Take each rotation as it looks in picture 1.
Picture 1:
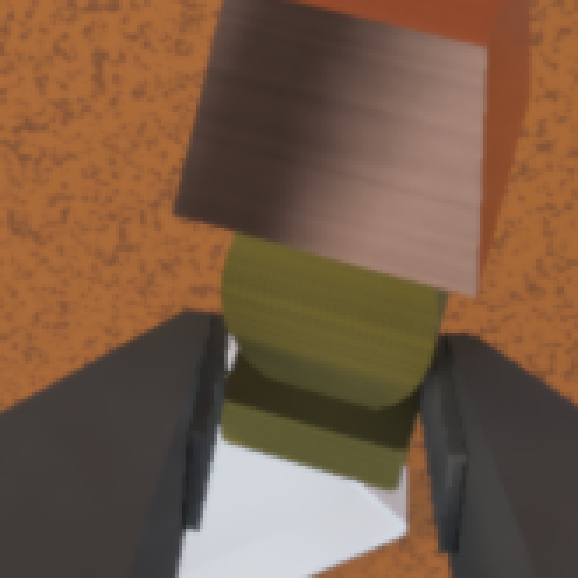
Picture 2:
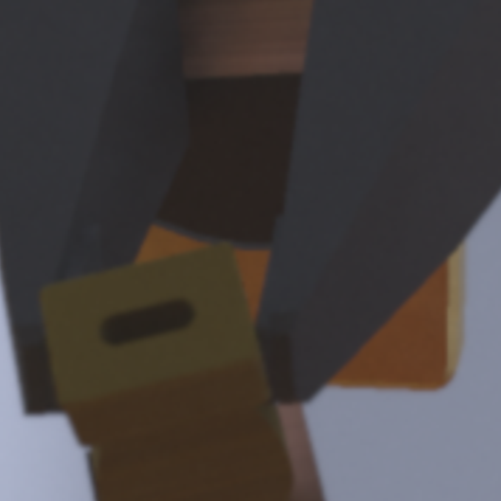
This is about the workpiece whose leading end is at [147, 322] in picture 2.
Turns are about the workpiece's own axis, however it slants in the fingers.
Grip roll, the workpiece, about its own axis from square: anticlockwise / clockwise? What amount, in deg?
13° clockwise
